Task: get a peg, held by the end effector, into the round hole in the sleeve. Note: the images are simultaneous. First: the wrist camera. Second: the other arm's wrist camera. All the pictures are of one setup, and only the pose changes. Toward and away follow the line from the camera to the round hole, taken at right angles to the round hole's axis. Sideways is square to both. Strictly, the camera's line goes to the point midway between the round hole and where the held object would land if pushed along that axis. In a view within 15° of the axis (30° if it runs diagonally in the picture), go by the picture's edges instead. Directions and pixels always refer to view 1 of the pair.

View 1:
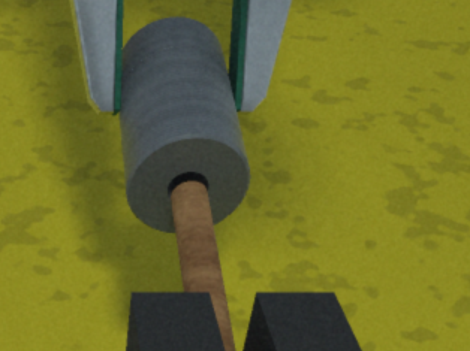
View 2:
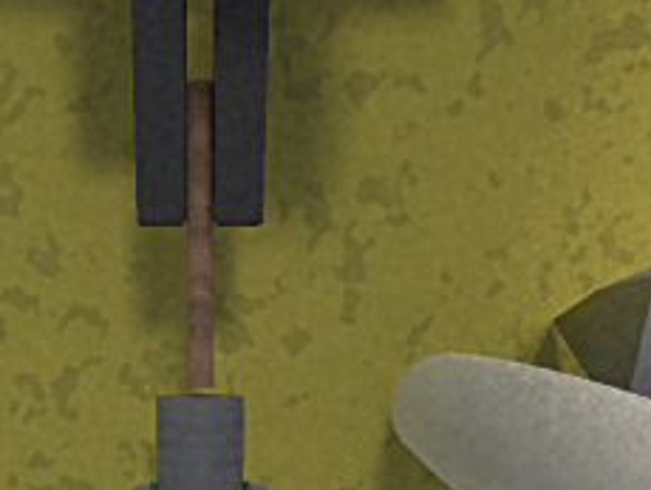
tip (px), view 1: (189, 196)
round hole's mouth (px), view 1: (187, 188)
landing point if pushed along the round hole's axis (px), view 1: (187, 188)
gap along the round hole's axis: 1.5 mm

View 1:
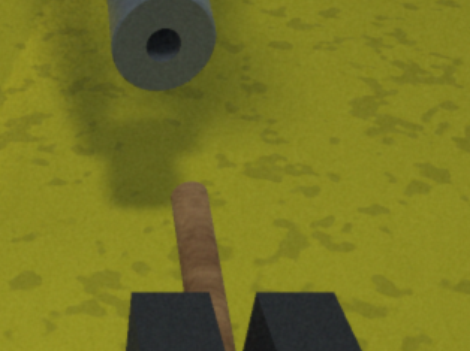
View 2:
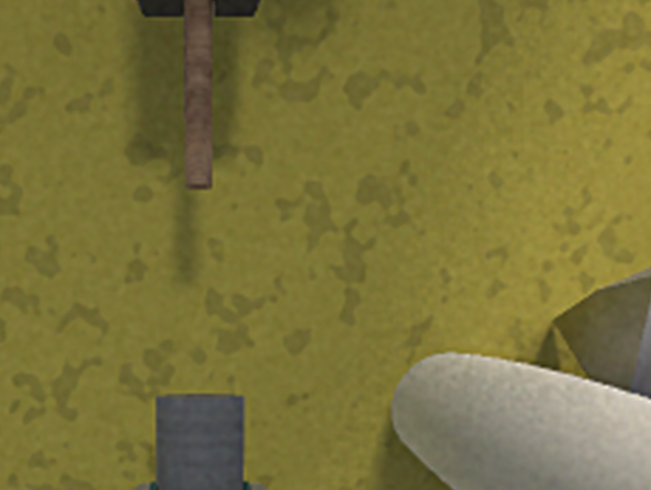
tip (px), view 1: (189, 196)
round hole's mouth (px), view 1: (163, 45)
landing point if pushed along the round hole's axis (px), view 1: (165, 45)
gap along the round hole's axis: 35.7 mm

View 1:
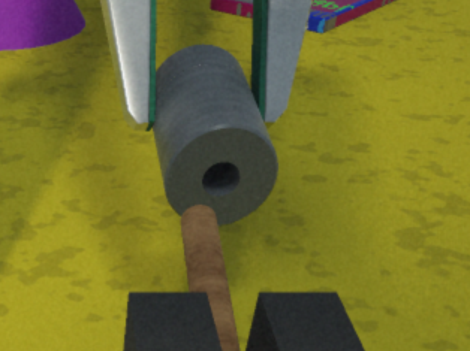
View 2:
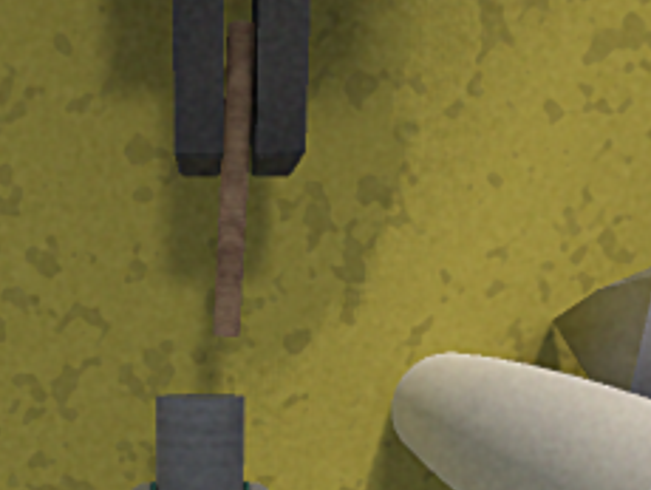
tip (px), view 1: (198, 220)
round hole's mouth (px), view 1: (221, 179)
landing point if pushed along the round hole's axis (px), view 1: (188, 179)
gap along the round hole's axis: 10.6 mm

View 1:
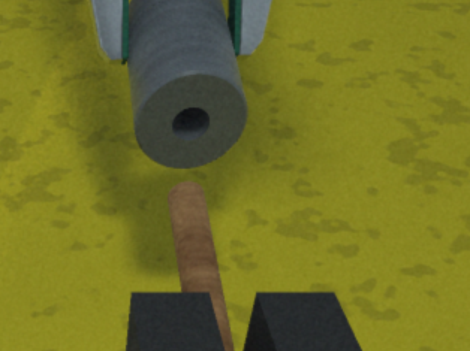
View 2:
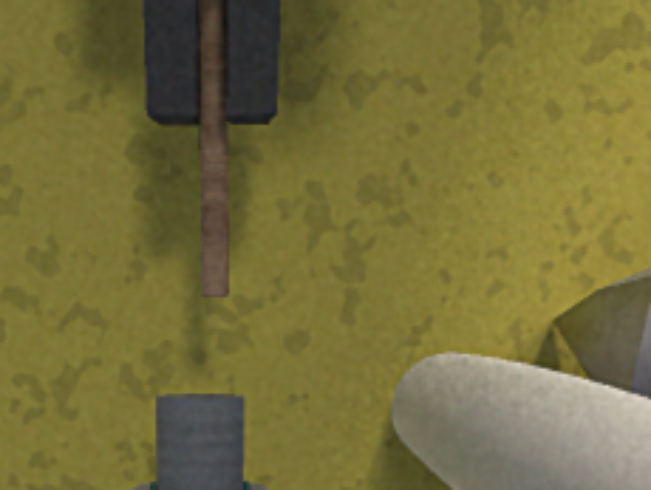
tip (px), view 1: (185, 196)
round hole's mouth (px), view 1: (190, 124)
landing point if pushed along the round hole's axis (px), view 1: (173, 116)
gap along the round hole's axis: 17.4 mm

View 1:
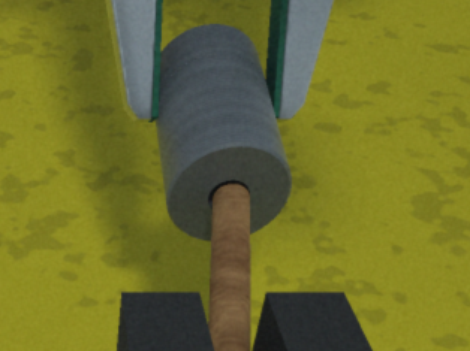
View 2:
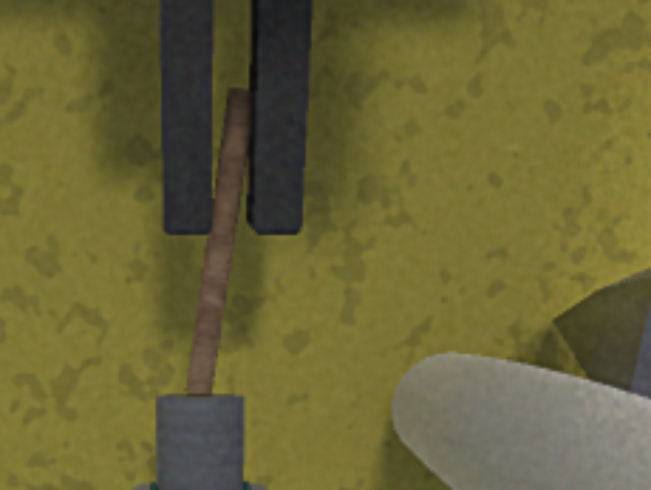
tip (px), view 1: (231, 199)
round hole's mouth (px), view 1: (228, 197)
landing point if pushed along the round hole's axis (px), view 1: (230, 196)
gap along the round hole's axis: 0.5 mm

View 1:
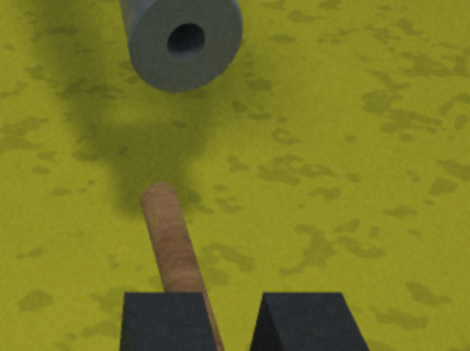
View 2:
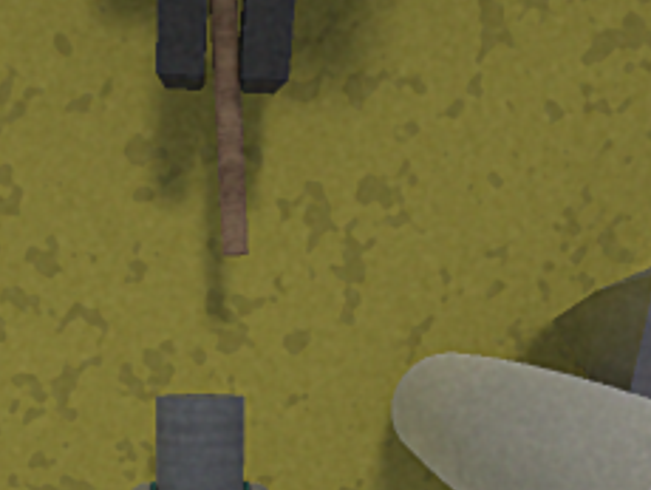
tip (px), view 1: (158, 197)
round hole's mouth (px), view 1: (186, 41)
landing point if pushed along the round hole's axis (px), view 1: (136, 85)
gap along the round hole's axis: 25.3 mm
